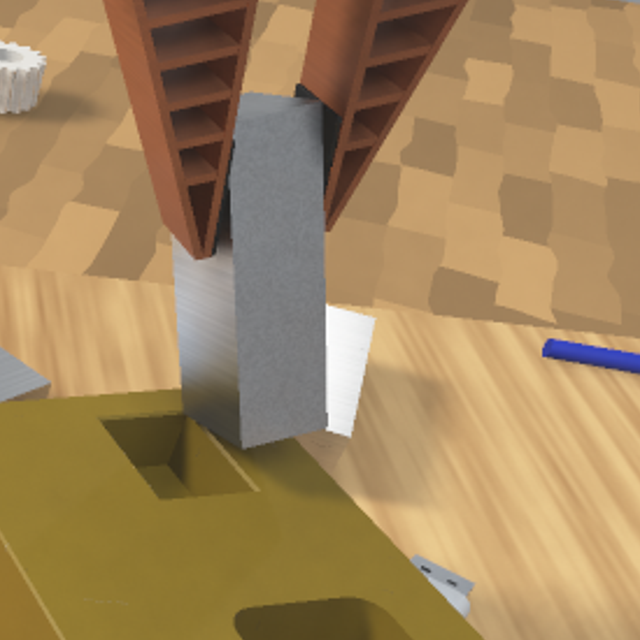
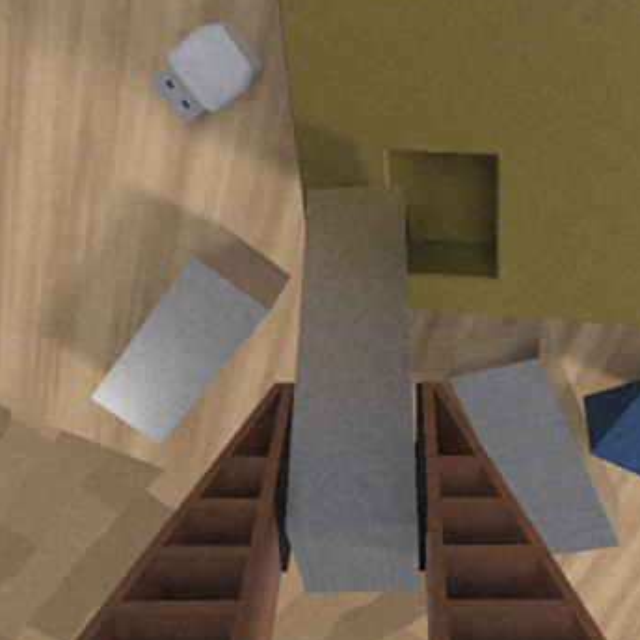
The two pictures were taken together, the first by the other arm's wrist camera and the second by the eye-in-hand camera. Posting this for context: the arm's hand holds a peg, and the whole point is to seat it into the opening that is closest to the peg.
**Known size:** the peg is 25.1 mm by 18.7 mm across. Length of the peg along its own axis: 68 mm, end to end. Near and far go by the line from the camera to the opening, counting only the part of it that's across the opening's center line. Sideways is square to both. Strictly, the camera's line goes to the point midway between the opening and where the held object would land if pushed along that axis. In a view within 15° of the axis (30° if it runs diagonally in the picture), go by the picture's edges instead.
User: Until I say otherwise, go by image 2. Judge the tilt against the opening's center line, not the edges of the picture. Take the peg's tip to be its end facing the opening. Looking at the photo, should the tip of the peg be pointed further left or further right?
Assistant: It should be pointed further right.
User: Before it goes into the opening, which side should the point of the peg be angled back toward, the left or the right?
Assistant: It should be angled back toward the right.
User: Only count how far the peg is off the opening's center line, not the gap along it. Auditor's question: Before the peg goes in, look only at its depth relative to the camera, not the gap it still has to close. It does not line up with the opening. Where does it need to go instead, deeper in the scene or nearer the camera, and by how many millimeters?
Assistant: Nearer the camera, 7 mm
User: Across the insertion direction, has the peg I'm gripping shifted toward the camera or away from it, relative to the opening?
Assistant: It has shifted away from the camera.
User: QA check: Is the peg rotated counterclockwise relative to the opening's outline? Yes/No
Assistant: No
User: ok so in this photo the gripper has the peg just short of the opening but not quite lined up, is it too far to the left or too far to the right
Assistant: too far to the left
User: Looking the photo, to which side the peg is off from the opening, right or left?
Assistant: Left
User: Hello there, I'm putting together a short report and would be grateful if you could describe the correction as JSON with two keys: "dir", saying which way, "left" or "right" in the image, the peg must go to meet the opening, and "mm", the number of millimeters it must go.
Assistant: {"dir": "right", "mm": 14}
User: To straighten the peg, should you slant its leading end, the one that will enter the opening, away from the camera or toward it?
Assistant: away
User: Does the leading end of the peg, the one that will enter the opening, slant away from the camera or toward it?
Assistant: toward
